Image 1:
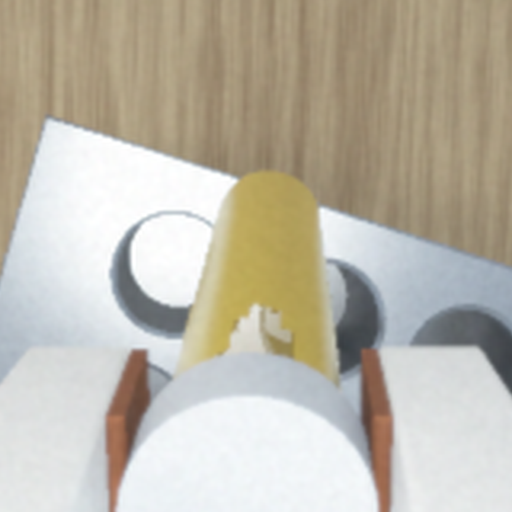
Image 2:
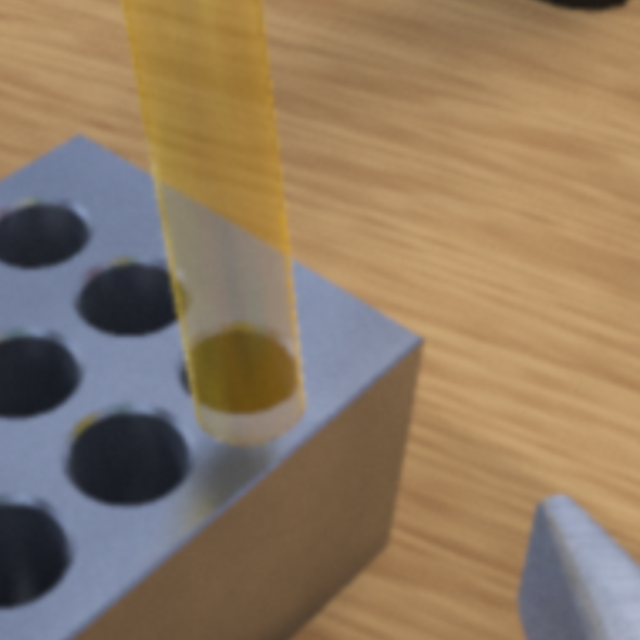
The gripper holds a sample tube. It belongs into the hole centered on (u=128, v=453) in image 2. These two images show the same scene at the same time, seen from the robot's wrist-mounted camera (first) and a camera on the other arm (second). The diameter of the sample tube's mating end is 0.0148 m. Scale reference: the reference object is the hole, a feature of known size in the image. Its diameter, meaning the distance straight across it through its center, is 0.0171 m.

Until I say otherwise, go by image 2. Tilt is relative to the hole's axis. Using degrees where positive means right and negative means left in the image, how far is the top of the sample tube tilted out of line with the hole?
-7°
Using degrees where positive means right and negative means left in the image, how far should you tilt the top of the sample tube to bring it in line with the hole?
7°
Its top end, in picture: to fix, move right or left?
right
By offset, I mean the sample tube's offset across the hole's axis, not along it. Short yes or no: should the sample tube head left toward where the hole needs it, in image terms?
Yes
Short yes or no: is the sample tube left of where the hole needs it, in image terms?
No
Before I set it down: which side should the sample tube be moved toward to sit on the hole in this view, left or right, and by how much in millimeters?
Left, 16.9 millimeters
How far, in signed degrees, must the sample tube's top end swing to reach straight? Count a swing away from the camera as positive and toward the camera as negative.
-8°
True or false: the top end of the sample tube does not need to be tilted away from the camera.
True
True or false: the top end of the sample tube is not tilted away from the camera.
False
